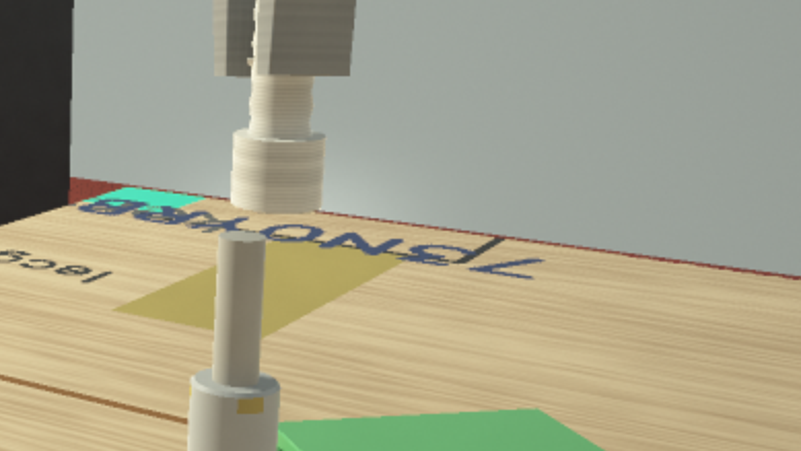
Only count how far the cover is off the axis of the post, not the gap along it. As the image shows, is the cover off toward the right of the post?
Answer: Yes

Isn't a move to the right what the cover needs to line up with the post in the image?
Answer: No

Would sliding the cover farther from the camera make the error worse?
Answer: Yes

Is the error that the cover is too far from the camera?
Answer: Yes
